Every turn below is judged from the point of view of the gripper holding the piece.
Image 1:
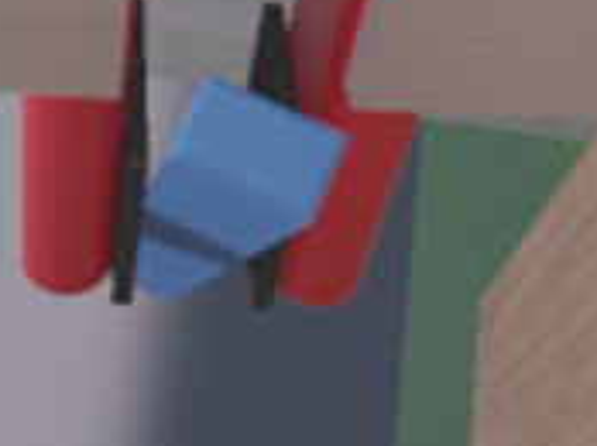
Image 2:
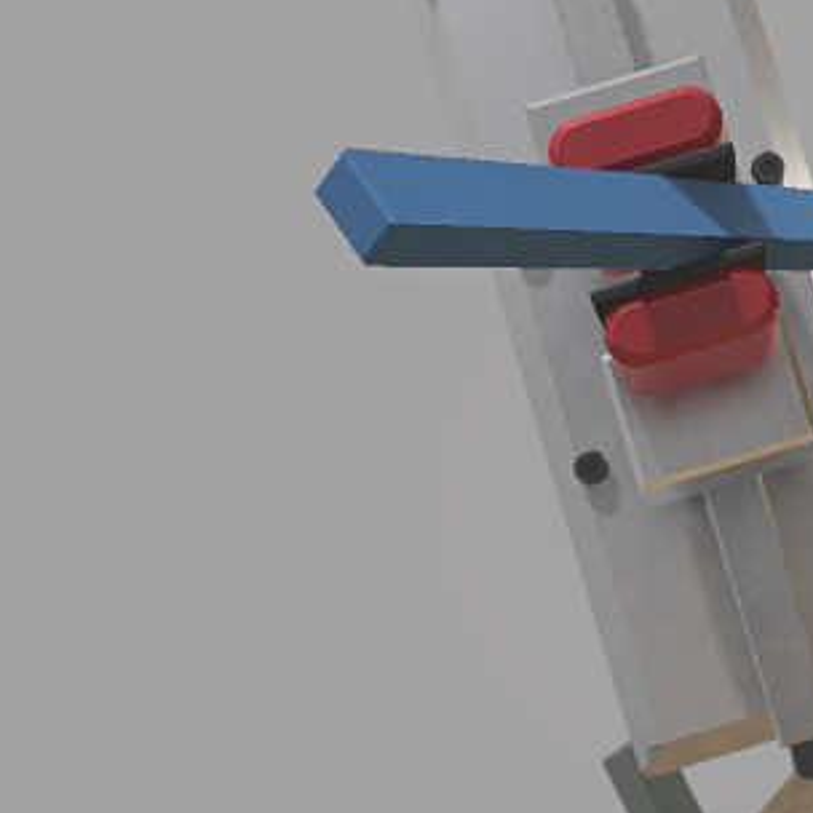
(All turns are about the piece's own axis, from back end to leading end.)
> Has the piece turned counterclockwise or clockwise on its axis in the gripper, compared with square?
Clockwise
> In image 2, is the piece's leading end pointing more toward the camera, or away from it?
Toward
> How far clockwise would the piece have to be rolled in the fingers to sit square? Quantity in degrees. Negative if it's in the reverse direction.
-22.0
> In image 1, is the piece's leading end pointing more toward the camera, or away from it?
Away
